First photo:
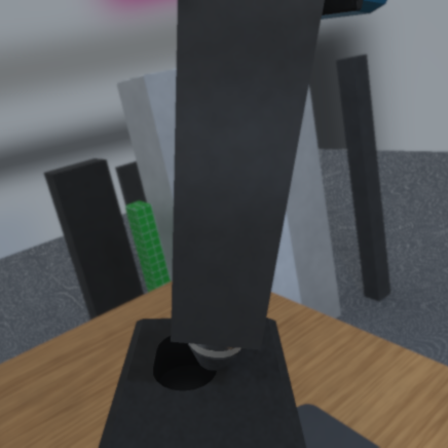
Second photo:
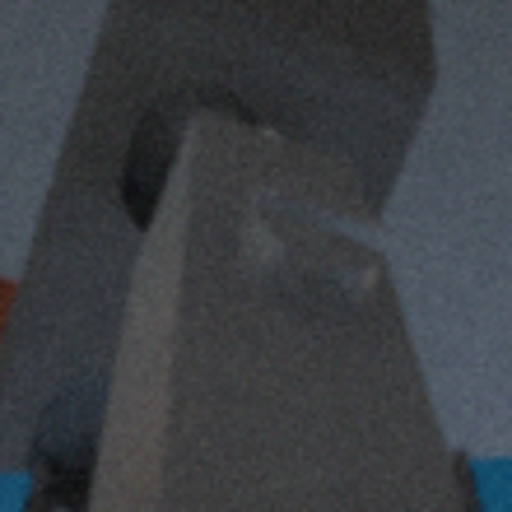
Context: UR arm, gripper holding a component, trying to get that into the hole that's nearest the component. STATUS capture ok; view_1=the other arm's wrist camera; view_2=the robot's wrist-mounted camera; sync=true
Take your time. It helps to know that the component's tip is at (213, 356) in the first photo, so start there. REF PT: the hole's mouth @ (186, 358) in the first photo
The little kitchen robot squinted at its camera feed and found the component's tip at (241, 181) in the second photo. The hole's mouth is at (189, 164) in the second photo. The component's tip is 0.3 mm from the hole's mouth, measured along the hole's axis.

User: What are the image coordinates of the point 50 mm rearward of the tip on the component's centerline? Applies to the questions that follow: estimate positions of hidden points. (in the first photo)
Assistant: (243, 48)

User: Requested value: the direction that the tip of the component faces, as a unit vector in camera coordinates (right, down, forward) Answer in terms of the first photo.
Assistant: [-0.08, 0.95, 0.29]

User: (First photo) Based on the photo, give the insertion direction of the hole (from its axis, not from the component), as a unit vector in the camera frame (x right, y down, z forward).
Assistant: [0.00, 0.95, 0.30]

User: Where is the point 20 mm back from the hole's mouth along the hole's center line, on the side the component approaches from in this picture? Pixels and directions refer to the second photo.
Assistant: (163, 254)

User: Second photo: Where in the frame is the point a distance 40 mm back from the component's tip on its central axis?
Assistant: (248, 409)

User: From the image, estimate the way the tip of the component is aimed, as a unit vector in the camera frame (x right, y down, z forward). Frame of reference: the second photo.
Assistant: [0.00, -0.50, 0.86]

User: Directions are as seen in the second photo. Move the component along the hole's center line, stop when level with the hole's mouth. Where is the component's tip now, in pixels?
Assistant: (241, 180)

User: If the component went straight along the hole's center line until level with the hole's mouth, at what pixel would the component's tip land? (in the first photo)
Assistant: (213, 357)

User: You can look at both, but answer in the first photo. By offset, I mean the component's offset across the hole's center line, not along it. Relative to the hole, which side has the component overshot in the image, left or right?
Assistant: Right

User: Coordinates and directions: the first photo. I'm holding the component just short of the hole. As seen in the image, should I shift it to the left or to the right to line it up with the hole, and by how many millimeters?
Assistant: To the left, 4.7 mm

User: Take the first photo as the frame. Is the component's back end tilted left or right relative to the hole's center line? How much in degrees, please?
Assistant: right, 5 degrees
